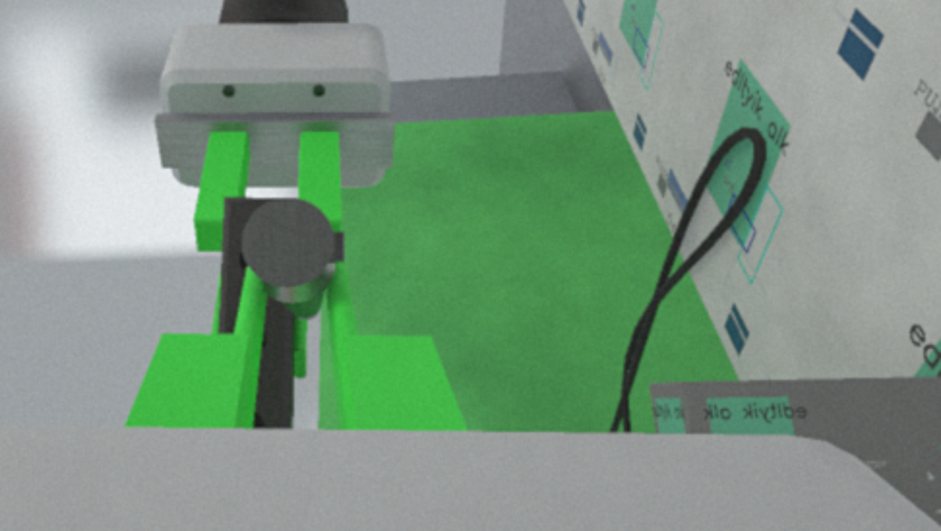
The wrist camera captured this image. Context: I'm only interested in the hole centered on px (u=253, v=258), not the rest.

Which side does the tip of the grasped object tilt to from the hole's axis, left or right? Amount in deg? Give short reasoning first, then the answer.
Tip at (306, 306)
50 mm back along its center line: (293, 261)
If it were straight, that would be at (302, 261)
The difference has a component of 9.3 px left
At about 5.01 px/mm, that's 9.3 / 5.01 = 1.9 mm
Its tail end leans asin(1.9 / 50) = 2° that way, so its tip points right
Answer: right, 2 deg

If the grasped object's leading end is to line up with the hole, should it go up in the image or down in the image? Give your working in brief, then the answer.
Tip at (306, 306), hole at (253, 258)
Gap along the axis ≈ 2.7 mm
Pushed straight in, it lands at (306, 308)
Its miss has a component of 49.6 px down in the image
Scale that way ≈ 3.69 px/mm
Offset = 49.6 / 3.69 = 13.4 mm
Answer: up

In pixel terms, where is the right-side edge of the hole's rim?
(267, 258)

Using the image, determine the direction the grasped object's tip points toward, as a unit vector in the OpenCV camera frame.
[0.07, 0.33, 0.94]
